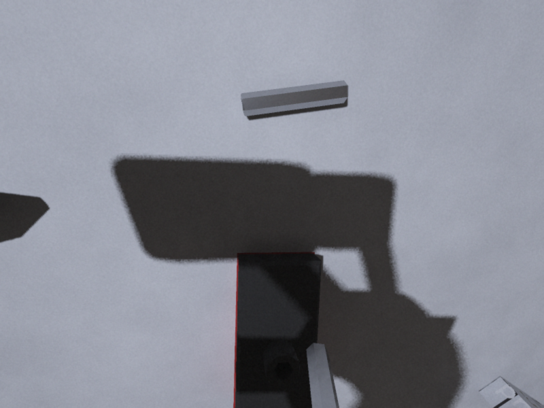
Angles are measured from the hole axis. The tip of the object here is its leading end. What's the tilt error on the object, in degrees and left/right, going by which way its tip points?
15° right

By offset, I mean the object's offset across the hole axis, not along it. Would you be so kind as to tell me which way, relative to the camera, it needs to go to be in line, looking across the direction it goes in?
Away from the camera

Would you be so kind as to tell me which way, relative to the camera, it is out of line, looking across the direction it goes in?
Toward the camera

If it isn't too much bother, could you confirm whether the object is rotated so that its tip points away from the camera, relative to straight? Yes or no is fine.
No

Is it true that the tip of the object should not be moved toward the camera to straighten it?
Yes

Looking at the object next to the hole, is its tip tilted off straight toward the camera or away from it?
Its tip is tilted off toward the camera.

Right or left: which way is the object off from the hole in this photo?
It's off to the right.
